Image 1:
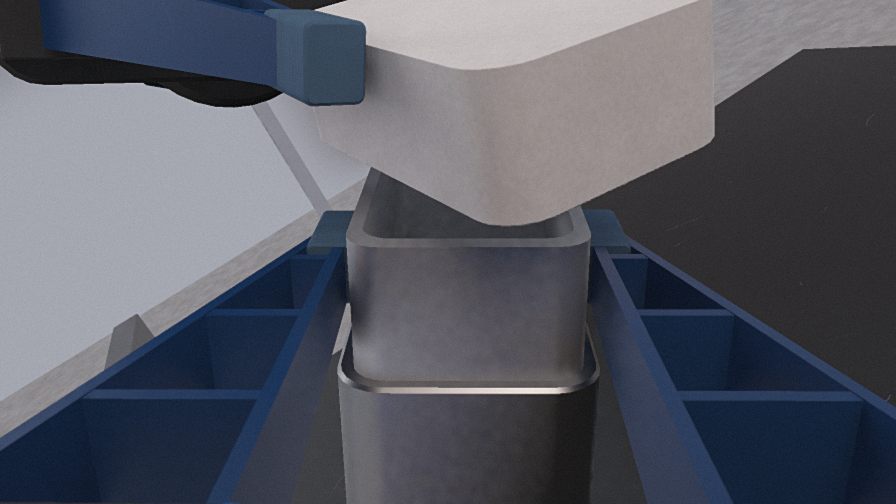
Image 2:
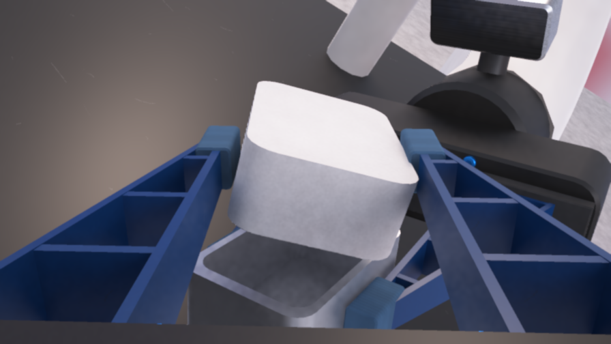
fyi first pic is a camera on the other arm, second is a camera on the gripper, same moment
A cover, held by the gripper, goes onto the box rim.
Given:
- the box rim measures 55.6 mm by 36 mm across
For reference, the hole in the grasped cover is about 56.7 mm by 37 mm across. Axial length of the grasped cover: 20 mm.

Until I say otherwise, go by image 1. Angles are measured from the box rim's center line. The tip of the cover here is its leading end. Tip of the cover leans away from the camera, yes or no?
Yes
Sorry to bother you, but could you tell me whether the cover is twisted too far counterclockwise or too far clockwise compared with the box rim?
Counterclockwise
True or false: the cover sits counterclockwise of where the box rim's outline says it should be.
True.
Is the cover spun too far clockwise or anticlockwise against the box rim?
anticlockwise
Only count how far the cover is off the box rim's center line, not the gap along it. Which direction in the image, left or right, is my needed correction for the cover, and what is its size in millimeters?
Left, 4.9 mm
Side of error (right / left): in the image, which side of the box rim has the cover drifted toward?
Right
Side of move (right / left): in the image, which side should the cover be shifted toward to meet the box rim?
Left
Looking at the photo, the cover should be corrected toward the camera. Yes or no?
No
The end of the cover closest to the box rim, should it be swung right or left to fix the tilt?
It should be swung left.
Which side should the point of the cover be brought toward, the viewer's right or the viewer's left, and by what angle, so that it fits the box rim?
The viewer's left, 9°
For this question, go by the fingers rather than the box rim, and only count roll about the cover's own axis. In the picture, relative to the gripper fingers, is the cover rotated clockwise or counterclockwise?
It's rotated counterclockwise.
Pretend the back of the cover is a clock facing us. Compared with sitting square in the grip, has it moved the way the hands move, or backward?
It has moved backward, 3°.
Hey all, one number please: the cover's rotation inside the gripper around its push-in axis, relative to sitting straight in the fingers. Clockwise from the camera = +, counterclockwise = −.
-3°
